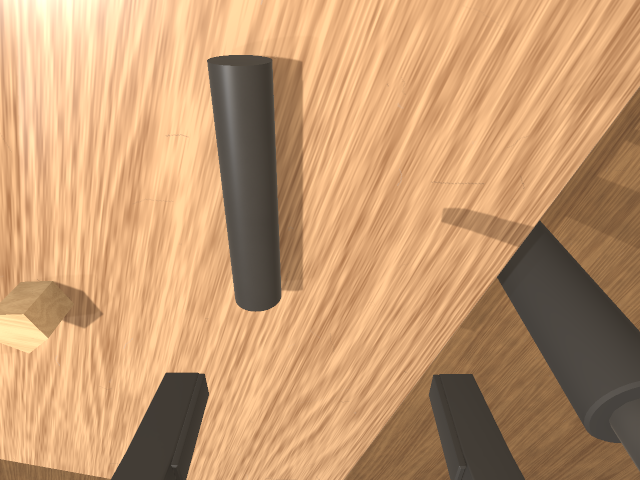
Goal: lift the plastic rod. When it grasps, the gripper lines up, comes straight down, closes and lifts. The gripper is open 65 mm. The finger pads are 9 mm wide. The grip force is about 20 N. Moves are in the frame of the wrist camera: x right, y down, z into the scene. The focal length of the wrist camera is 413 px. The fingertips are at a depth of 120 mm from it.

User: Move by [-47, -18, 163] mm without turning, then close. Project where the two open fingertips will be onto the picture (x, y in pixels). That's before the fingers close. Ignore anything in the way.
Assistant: [203, 275] and [298, 275]

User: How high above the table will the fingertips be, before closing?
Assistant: 16 mm

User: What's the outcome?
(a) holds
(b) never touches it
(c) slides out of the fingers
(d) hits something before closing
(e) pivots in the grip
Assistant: a

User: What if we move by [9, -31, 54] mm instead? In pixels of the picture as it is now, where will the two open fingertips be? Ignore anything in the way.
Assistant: [264, 266] and [417, 266]

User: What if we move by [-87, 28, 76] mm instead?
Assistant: [67, 387] and [204, 388]

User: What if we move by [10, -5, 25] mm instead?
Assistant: [255, 344] and [440, 344]

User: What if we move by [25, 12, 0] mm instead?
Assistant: [293, 425] and [516, 426]

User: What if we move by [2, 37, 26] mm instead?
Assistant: [234, 462] and [417, 463]

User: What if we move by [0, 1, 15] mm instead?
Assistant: [219, 370] and [418, 370]

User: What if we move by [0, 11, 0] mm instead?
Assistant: [207, 420] and [430, 421]
